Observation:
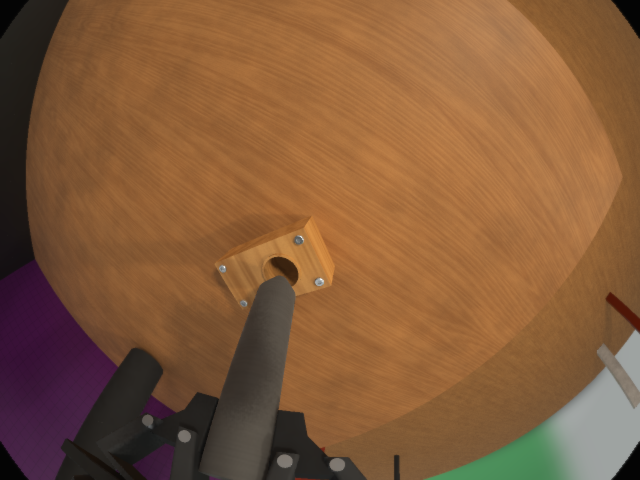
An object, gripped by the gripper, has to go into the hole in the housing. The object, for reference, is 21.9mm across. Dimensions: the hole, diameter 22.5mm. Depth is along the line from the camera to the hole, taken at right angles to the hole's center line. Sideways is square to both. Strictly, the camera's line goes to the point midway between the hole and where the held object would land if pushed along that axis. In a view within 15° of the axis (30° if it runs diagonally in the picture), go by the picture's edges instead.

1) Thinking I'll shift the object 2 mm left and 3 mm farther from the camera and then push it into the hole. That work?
Not yet. That move goes the wrong way. Swing the object's rear end 8° left, pivoting on its leading end. Shift the object 2 mm left and 3 mm closer to the camera. Then push it straight in.
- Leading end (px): (280, 281)
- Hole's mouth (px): (280, 273)
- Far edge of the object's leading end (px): (277, 287)
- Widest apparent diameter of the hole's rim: 36 px
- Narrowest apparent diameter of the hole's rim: 30 px
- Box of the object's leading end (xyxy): [272, 275, 287, 287]
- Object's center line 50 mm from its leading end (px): (263, 346)
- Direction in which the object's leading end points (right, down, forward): [0.02, -0.43, 0.90]
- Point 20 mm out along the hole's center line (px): (270, 290)
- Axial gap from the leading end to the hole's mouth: 5 mm
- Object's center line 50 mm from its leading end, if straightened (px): (248, 338)
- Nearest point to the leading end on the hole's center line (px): (278, 276)
